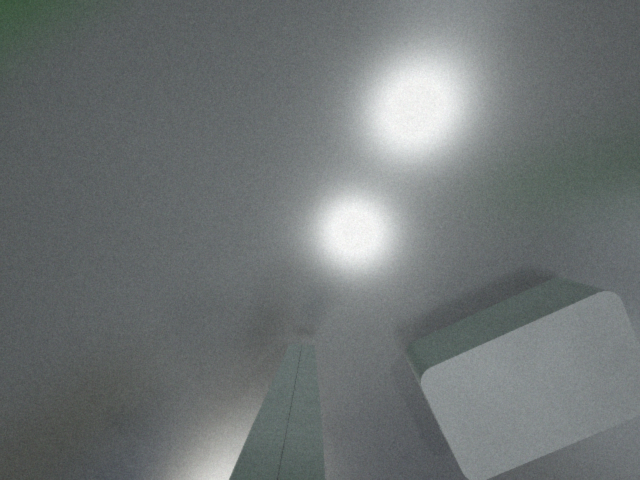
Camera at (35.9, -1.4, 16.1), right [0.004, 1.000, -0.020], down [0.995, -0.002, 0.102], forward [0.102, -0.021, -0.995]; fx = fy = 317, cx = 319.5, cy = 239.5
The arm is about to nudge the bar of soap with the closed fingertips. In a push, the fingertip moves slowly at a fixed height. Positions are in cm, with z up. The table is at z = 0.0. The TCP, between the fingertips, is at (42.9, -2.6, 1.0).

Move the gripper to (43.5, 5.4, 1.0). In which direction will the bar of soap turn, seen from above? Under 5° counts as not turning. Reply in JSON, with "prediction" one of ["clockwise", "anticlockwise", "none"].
{"prediction": "none"}
